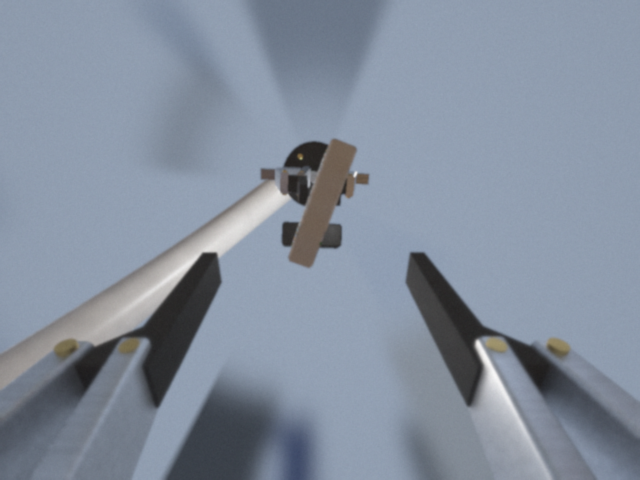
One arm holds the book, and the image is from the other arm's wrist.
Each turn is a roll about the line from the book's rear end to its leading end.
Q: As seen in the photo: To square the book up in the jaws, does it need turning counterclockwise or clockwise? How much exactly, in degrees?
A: counterclockwise, 18°
